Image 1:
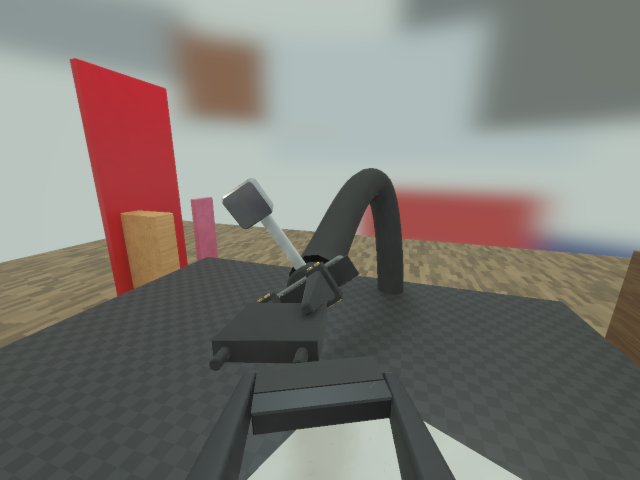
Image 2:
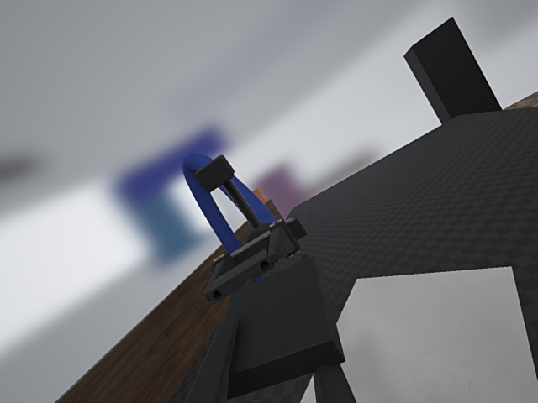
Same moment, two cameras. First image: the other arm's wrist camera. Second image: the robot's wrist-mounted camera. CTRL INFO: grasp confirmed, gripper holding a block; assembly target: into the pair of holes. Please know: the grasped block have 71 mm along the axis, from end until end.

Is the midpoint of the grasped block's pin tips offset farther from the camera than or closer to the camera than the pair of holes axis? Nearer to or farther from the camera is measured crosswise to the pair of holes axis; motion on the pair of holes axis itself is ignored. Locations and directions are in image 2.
closer
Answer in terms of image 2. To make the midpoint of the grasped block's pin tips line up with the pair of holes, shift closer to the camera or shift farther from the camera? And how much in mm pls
farther, 12.6 mm
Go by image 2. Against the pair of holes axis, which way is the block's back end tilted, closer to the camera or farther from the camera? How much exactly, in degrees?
farther, 14°
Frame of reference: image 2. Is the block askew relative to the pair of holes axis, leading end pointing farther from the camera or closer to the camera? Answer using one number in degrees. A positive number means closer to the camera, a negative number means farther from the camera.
14
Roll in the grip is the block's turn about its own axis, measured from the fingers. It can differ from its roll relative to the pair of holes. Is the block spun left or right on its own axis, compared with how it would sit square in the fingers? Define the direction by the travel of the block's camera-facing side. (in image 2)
left
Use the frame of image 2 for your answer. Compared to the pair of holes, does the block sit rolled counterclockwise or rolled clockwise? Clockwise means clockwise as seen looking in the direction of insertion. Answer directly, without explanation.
clockwise
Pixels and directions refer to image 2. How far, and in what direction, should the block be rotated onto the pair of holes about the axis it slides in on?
2 degrees counterclockwise
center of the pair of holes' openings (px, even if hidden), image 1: (317, 370)
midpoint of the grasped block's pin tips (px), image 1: (255, 366)
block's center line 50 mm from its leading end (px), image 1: (281, 323)
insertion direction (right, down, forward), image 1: [0.12, 0.26, -0.96]
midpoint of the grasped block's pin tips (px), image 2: (277, 269)
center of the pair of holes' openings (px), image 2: (240, 280)
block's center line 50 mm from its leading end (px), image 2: (274, 329)
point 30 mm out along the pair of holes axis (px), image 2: (236, 300)
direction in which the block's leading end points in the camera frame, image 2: [0.07, -0.31, 0.95]
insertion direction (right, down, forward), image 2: [-0.04, -0.07, 1.00]
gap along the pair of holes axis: 11.4 mm
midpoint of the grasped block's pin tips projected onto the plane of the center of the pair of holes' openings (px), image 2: (276, 264)
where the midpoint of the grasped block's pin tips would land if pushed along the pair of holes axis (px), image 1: (252, 384)
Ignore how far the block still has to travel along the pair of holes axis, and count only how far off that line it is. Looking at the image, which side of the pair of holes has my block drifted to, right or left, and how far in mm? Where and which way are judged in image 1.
Left, 29.2 mm
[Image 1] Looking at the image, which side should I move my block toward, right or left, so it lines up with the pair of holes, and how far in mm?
Right, 29.2 mm
